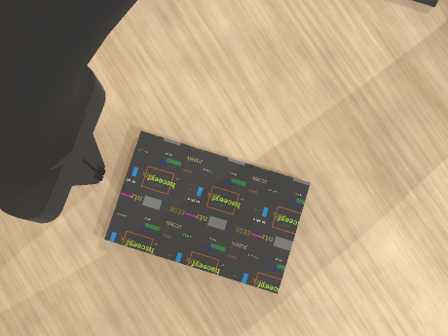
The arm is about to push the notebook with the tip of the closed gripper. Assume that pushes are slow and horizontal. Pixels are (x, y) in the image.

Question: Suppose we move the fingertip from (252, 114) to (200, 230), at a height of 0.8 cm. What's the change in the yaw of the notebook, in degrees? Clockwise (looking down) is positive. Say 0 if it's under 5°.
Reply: 0

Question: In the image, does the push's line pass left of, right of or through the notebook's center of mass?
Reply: Through it

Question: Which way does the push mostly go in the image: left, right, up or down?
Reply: down
